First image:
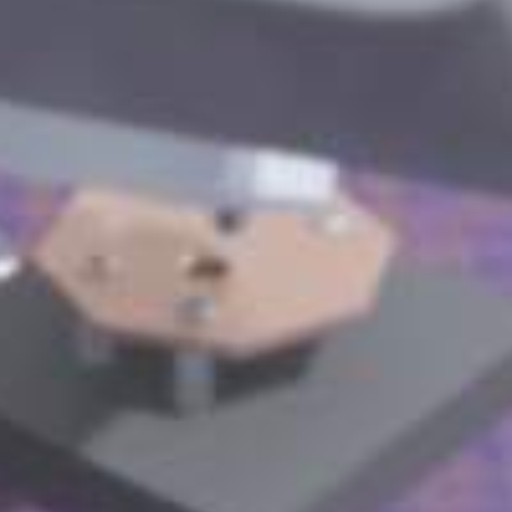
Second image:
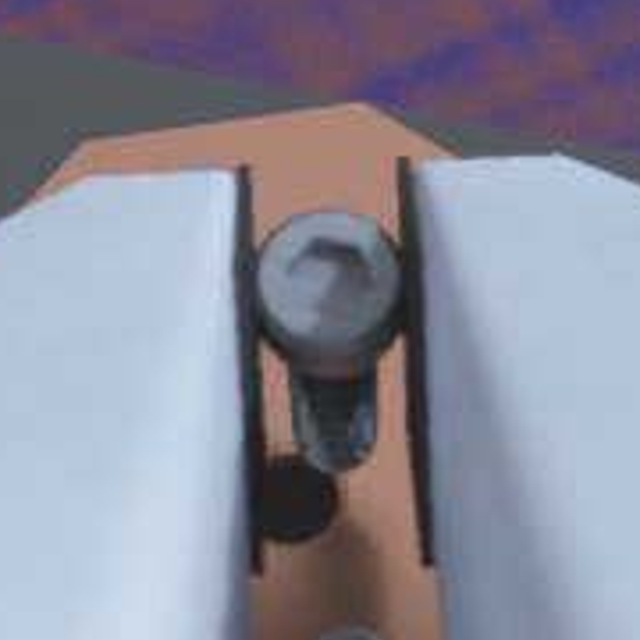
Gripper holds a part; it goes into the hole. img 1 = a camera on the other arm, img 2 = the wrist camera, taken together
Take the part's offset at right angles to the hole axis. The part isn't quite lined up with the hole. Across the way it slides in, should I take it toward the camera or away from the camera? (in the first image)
away
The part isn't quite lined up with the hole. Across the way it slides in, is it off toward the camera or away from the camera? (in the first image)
toward
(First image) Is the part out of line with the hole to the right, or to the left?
right
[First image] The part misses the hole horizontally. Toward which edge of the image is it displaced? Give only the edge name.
right
